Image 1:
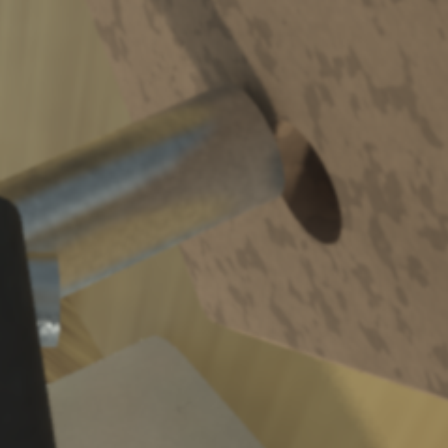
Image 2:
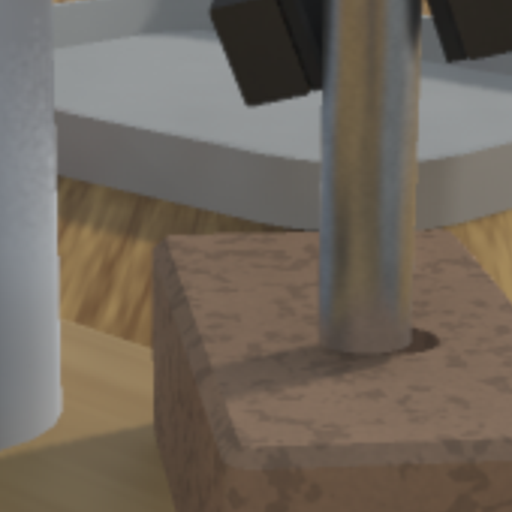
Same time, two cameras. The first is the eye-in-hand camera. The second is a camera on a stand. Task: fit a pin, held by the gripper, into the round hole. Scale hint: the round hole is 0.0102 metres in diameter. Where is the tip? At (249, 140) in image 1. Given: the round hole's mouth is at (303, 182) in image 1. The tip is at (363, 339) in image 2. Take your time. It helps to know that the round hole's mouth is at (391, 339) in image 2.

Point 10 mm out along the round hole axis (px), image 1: (188, 234)
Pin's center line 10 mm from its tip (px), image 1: (136, 191)
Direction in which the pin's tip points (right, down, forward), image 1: [0.90, -0.37, 0.25]
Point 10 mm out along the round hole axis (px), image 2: (394, 247)
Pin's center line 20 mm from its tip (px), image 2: (369, 148)
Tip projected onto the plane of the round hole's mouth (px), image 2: (363, 351)
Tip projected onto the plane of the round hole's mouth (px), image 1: (263, 134)
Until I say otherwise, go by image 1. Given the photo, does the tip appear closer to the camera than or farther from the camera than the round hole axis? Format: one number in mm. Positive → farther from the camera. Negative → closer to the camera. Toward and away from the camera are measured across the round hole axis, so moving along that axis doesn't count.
2.9
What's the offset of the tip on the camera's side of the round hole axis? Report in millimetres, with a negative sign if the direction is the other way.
-2.9
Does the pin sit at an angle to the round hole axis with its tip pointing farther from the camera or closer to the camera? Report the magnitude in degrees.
0°
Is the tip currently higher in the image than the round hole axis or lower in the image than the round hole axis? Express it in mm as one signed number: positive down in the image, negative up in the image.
-4.5
